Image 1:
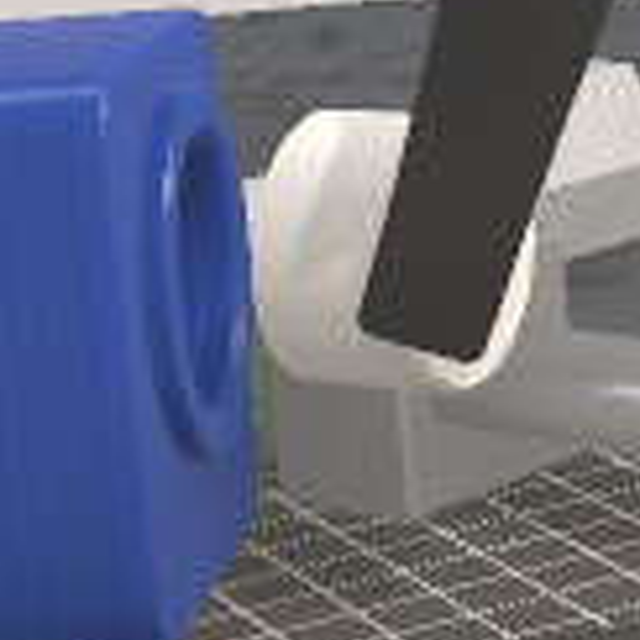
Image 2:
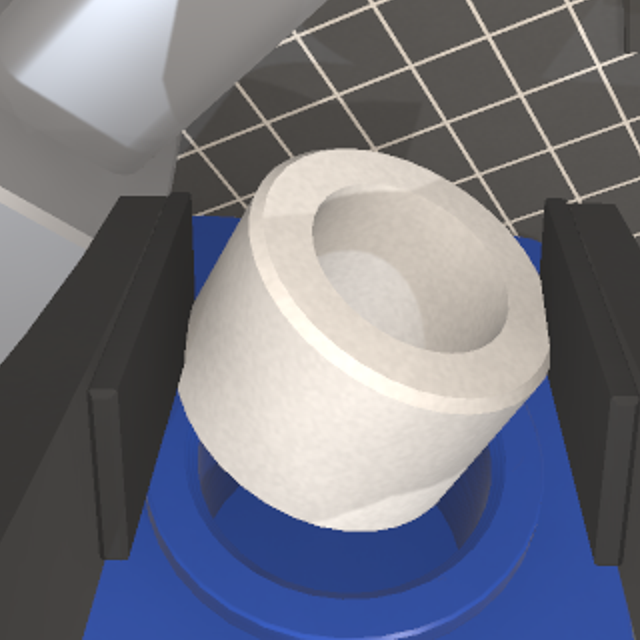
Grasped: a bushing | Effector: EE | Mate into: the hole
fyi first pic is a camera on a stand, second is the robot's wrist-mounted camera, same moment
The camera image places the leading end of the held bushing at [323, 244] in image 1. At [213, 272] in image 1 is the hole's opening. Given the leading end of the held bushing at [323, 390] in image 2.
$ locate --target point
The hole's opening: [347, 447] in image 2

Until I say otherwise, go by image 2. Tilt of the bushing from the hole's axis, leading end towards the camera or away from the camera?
towards
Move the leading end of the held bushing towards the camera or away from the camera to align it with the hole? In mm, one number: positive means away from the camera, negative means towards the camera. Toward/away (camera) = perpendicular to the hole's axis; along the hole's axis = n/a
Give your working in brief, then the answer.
Image 2: leading end at [323, 390], hole at [347, 447]
Image 1: leading end at [323, 244], hole at [213, 272]
Let g be the gap along the axis, d the offset away from image 2's camera, and s the offset to the right in image 2
s ≈ -3.3 mm
In image 2 it looks 5.6 mm out along the axis: 0.56 g + 0.83 d + 0.02 s = 5.6
In image 1 it looks 13.5 mm out along the axis: 0.98 g + 0.03 d - 0.22 s = 13.5
Solving: g = 13.1 mm, d = -2.0 mm
Answer: 2.0
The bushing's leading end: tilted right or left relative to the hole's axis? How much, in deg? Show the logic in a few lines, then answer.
Leading end at [323, 390]
20 mm back along its center line: [408, 269]
If it were straight, that would be at [336, 264]
The difference has a component of 73.2 px right
At about 10.41 px/mm, that's 73.2 / 10.41 = 7.0 mm
Its back end leans asin(7.0 / 20) = 20° that way, so its leading end points left
Answer: 20° left
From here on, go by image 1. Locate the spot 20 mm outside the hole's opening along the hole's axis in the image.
[376, 261]
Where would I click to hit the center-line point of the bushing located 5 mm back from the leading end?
[359, 247]
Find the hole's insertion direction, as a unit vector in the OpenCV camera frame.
[-1.00, 0.07, 0.04]
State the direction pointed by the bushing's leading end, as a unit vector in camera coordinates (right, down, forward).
[-0.92, -0.05, 0.38]
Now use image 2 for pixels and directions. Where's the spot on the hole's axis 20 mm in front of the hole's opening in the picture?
[361, 338]
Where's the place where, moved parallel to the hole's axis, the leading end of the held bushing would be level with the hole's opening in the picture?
[316, 459]
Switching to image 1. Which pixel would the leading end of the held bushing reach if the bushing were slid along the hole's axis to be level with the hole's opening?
[217, 251]
